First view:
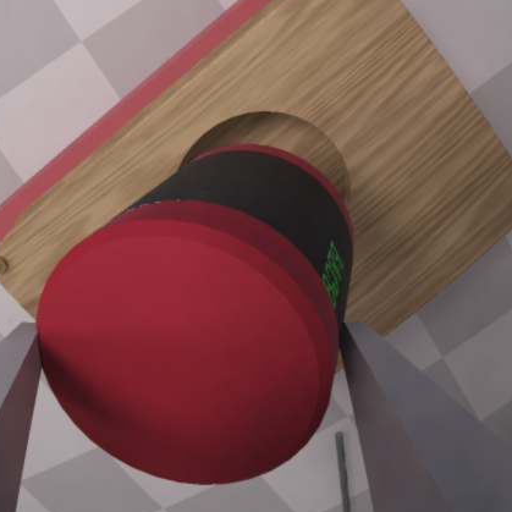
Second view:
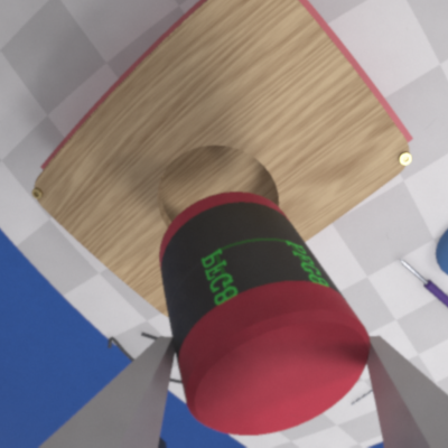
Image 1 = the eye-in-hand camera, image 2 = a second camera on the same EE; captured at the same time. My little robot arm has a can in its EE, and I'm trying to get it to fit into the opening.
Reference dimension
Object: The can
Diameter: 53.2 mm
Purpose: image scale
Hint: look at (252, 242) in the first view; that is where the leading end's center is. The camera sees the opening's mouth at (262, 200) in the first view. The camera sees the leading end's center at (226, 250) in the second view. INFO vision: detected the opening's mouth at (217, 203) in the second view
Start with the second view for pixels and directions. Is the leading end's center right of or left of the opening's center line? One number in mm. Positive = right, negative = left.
7
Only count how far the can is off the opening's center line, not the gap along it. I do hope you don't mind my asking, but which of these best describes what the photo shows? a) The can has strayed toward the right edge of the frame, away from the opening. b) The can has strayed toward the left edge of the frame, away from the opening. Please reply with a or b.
a
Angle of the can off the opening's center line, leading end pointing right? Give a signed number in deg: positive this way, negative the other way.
-18
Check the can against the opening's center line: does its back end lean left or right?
Right
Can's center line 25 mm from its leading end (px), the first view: (230, 278)
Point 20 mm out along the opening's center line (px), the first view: (271, 221)
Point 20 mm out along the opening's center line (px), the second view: (212, 225)
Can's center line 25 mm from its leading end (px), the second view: (243, 291)
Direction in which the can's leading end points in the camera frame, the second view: [-0.30, -0.41, 0.86]
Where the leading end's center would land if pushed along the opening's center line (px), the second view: (233, 205)
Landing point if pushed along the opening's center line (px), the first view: (239, 198)
